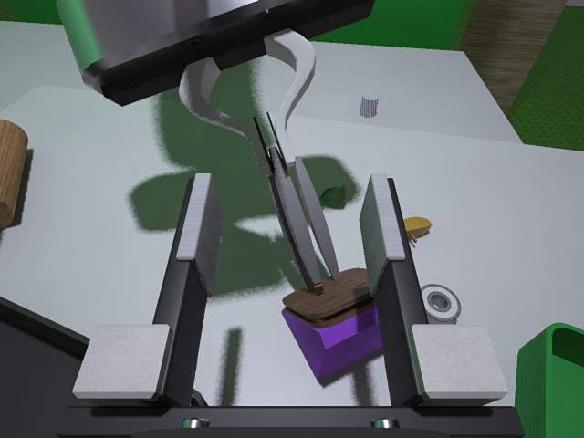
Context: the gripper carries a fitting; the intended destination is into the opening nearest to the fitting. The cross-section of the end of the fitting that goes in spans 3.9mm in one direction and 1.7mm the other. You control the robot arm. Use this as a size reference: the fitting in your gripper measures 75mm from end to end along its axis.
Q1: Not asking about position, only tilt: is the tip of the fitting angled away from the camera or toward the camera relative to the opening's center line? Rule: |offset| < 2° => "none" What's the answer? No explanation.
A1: none
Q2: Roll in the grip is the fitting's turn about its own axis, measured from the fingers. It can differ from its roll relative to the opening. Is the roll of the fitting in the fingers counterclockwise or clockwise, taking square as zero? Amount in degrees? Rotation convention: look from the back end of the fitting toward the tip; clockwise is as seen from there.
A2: Can't tell exactly from this view: probably between 30° clockwise and 29° counterclockwise. I'd look again from closer, or from another side.
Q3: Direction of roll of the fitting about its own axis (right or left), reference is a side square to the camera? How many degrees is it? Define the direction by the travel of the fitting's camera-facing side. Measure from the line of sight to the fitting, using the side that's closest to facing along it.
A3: Hard to tell from this view: somewhere between 1° right and 60° right. I'd look again from closer, or from another side.
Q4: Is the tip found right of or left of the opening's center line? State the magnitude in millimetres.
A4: 0.0 mm
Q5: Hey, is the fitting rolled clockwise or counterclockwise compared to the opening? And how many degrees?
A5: Hard to tell from this view: probably between 18° clockwise and 42° counterclockwise. A closer look or another angle would help.
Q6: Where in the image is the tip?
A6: (320, 291)
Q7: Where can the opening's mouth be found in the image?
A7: (320, 294)
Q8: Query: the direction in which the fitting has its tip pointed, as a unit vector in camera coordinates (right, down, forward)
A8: [0.31, 0.95, 0.04]
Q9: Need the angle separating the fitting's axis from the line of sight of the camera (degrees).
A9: 75°
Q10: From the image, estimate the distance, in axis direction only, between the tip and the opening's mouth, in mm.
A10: 1.1 mm
